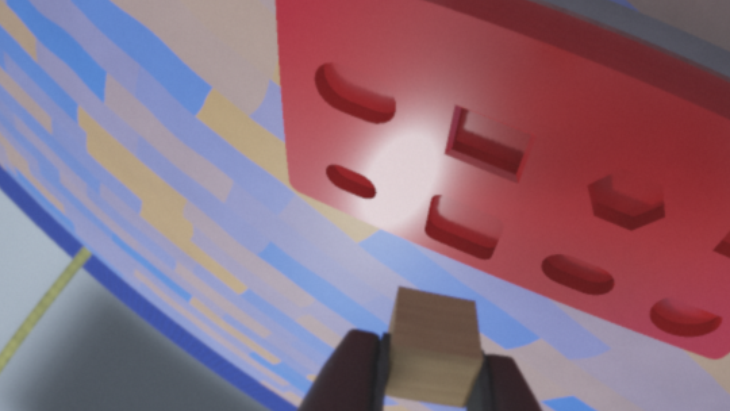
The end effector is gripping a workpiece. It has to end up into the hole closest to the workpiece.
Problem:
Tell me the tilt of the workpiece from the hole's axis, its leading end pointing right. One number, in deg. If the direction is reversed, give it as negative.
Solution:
-13

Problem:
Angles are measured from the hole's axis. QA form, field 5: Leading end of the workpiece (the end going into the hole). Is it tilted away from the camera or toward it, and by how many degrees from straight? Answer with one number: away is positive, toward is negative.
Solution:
31°

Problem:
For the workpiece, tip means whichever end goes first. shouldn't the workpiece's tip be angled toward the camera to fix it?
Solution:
yes

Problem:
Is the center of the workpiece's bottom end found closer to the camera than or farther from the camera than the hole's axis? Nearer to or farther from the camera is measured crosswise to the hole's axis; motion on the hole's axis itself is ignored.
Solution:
Closer

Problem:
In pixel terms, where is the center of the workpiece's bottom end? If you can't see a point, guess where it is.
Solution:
(430, 315)

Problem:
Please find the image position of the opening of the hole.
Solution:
(488, 145)

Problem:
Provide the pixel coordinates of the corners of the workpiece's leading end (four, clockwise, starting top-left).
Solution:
(401, 287), (470, 300), (456, 341), (391, 328)

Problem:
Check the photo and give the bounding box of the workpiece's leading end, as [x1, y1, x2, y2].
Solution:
[391, 287, 470, 341]

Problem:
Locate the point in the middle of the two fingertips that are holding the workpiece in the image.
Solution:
(428, 358)

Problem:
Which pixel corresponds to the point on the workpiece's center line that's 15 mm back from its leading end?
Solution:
(430, 362)

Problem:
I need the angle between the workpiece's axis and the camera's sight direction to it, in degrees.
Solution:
36

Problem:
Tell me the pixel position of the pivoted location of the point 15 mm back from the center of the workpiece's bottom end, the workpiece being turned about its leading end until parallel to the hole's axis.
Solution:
(400, 377)

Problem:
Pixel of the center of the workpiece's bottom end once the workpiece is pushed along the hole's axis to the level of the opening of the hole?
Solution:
(507, 146)

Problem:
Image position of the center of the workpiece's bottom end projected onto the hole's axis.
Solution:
(406, 310)
